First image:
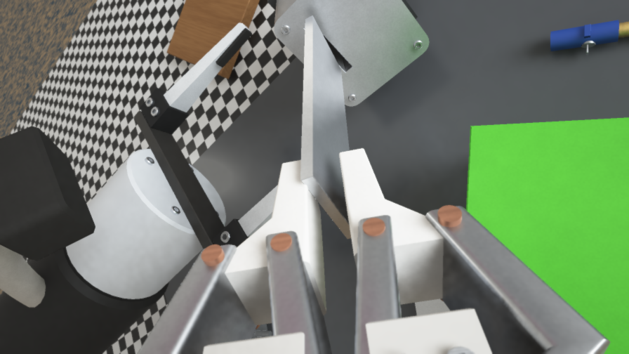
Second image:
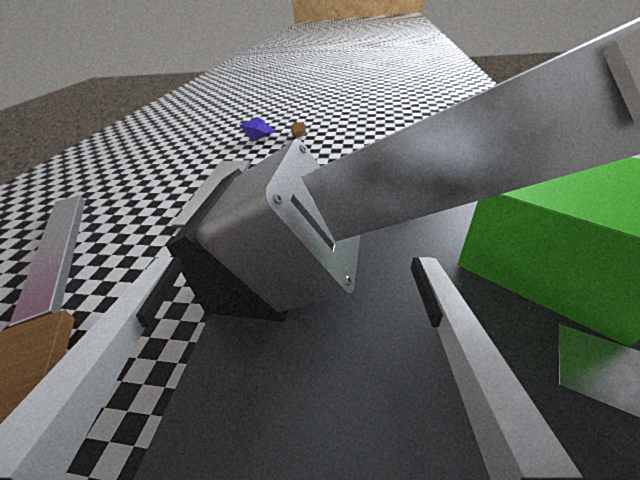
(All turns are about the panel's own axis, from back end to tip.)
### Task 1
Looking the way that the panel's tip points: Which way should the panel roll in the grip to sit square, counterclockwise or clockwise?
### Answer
Clockwise
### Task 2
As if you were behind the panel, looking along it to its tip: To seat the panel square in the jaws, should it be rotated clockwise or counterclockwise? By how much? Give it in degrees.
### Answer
Clockwise, 16°
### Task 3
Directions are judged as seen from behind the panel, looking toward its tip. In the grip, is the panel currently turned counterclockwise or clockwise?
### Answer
Counterclockwise
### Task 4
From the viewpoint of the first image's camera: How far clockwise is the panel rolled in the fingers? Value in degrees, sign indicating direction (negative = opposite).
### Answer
-16
